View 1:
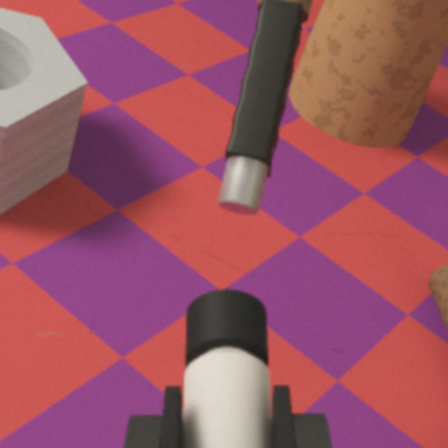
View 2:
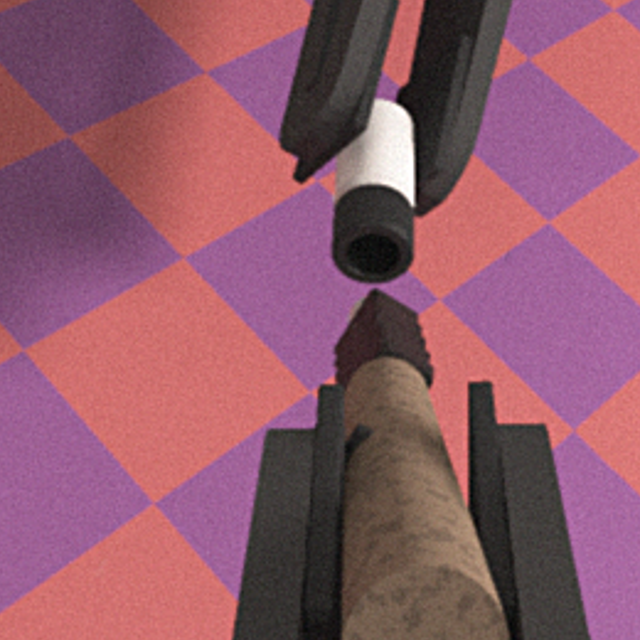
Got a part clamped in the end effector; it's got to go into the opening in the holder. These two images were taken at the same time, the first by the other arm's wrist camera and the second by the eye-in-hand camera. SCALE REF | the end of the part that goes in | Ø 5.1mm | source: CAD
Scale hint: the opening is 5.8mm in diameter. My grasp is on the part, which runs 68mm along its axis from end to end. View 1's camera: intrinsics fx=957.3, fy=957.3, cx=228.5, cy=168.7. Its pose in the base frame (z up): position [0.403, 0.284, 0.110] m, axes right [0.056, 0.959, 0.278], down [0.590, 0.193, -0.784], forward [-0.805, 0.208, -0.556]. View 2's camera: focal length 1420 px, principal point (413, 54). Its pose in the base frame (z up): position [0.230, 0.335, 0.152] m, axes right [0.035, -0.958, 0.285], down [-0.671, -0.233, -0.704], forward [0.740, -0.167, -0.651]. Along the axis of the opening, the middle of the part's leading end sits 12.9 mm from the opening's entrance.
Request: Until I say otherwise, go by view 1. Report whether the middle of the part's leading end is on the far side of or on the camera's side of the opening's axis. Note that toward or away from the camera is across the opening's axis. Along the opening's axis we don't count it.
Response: camera's side

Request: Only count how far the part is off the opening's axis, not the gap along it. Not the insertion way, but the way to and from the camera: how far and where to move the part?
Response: 3 mm farther from the camera

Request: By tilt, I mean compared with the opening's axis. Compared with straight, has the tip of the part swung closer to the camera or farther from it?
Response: farther

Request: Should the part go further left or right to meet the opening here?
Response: left

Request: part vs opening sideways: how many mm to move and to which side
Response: 1 mm, left
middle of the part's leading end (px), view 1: (237, 208)
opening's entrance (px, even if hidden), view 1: (226, 311)
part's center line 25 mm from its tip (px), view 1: (281, 20)
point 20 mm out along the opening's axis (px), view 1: (225, 181)
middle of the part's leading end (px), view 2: (373, 319)
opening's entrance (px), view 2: (373, 255)
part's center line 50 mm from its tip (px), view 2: (404, 513)
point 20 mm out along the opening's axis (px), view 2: (370, 397)
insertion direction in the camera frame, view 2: [-0.01, -0.55, 0.84]
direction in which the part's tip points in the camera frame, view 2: [-0.07, -0.05, 1.00]
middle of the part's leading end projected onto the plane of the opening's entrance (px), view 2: (375, 232)
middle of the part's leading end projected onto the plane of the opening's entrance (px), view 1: (239, 296)
